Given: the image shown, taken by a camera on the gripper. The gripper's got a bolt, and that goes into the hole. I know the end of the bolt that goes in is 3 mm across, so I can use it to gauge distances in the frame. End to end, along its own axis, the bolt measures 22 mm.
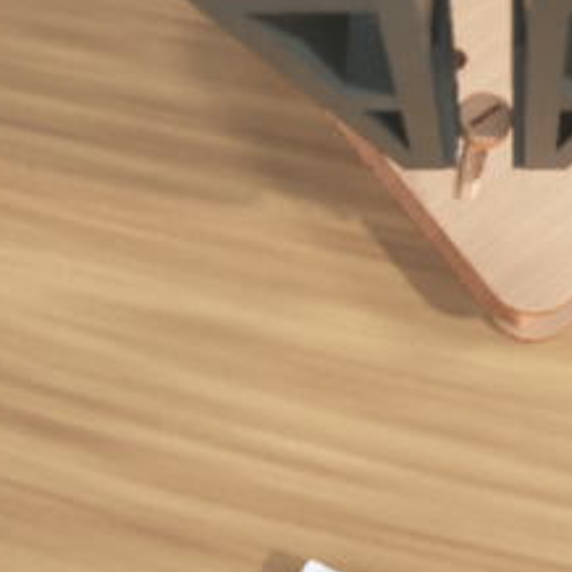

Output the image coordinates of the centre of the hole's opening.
[455, 59]
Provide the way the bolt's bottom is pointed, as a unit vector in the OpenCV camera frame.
[-0.14, 0.38, 0.91]
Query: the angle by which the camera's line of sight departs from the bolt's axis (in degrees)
21.7
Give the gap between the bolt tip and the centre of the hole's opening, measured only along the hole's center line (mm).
9.4
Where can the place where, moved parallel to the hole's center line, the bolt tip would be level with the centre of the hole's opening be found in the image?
[466, 217]
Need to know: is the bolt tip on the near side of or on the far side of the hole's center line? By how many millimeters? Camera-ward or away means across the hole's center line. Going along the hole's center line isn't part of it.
21.7 mm to the near side
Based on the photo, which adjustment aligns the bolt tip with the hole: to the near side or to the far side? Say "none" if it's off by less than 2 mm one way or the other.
Far side
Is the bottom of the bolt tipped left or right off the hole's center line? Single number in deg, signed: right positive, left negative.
-7.9
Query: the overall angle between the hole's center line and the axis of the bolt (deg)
7.9
